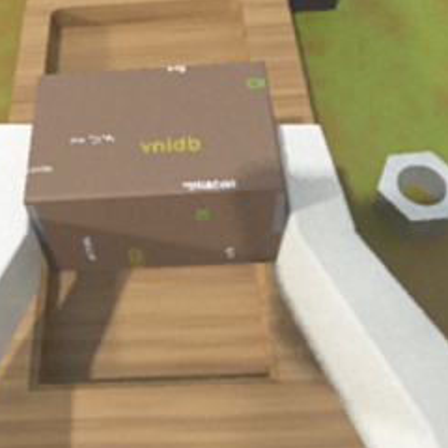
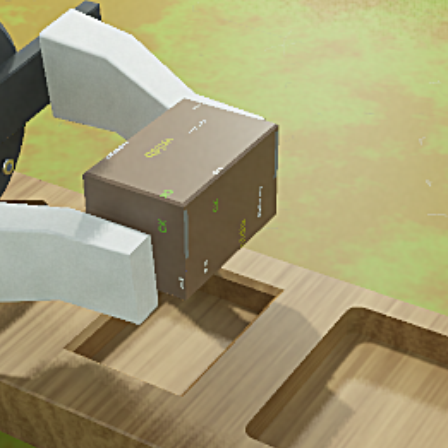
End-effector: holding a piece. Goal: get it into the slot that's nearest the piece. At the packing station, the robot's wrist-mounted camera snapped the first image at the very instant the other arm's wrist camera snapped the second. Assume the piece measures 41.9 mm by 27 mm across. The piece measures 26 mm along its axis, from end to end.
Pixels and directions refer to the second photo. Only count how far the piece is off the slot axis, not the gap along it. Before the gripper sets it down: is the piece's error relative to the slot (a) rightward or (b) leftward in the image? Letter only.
a

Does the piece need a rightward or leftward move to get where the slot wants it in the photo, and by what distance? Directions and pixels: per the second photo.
Leftward, 3 mm

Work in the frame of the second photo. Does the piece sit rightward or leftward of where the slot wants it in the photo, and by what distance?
Rightward, 3 mm

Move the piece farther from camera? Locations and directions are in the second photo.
Yes
